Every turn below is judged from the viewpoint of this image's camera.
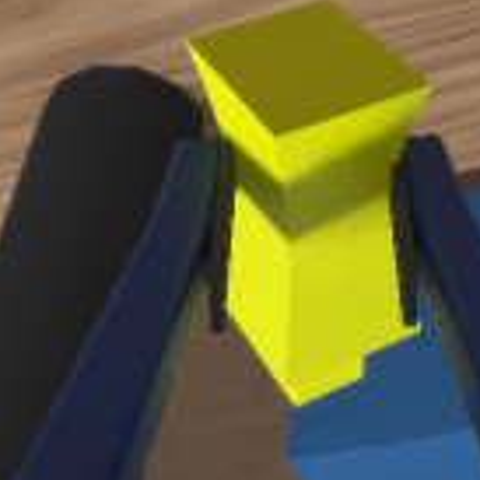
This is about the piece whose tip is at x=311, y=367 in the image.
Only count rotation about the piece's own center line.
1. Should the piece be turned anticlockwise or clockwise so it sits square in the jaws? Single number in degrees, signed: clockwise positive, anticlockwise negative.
+29
